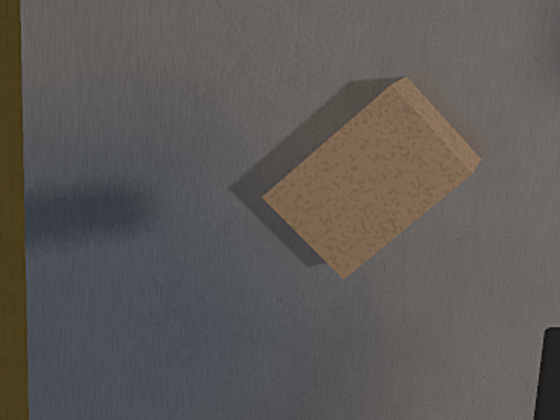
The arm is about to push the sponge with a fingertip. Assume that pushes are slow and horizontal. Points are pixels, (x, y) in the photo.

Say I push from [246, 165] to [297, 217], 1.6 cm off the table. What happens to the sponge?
It slides, and turns counterclockwise by about 25° (seen from above).
